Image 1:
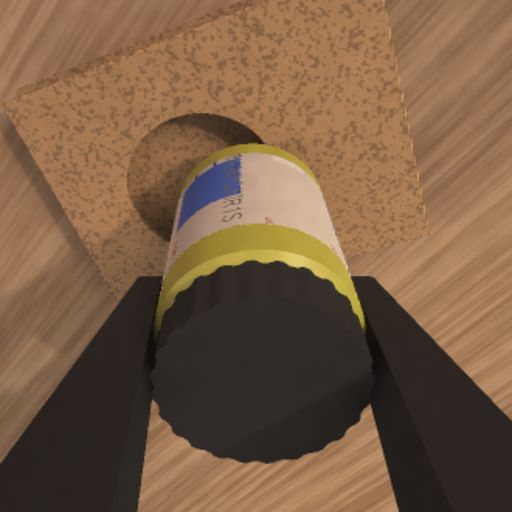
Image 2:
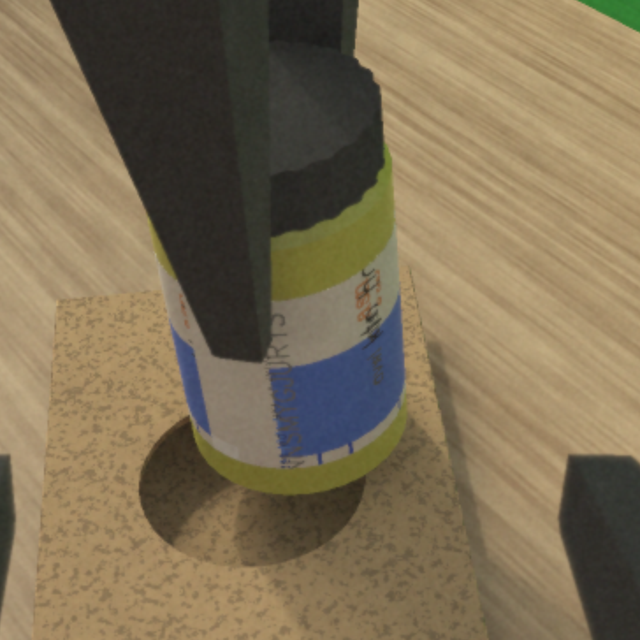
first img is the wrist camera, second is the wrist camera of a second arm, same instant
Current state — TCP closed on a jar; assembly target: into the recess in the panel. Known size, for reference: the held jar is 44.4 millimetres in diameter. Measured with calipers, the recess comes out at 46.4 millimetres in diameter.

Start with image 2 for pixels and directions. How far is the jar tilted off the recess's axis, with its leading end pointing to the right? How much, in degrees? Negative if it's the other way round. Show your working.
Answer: Leading end at (300, 421)
50 mm back along its center line: (273, 229)
If it were straight, that would be at (285, 230)
The difference has a component of 11.2 px to the left
At about 5.49 px/mm, that's 11.2 / 5.49 = 2.0 mm
Its rear end leans asin(2.0 / 50) = 2° that way, so its leading end points to the right
Answer: 2
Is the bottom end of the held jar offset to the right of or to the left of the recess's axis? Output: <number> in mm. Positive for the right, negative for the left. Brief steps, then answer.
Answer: Leading end at (300, 421), recess at (251, 477)
Gap along the axis ≈ 3.2 mm
Pushed straight in, it lands at (301, 431)
Its miss has a component of 54.1 px to the right
Scale that way ≈ 4.84 px/mm
Offset = 54.1 / 4.84 = 11.2 mm
Answer: 11.2
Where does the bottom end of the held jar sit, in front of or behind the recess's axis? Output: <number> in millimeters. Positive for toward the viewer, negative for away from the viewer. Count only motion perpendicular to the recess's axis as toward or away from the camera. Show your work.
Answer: Image 2: leading end at (300, 421), recess at (251, 477)
Image 1: leading end at (250, 211), recess at (203, 187)
Let g be the gap along the axis, d the offset away from image 2's camera, and s the offset to the right in image 2
s ≈ 11.2 mm
In image 2 it looks 10.4 mm out along the axis: 0.67 g + 0.74 d - 0.02 s = 10.4
In image 1 it looks 5.7 mm out along the axis: 0.44 g - 0.41 d + 0.8 s = 5.7
Solving: g = 3.2 mm, d = 11.4 mm
Answer: -11.4
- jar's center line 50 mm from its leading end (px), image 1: (256, 306)
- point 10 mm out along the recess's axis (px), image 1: (201, 202)
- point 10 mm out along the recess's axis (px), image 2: (247, 443)
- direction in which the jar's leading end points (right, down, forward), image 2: [0.14, 0.71, 0.69]
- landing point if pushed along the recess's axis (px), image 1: (250, 206)
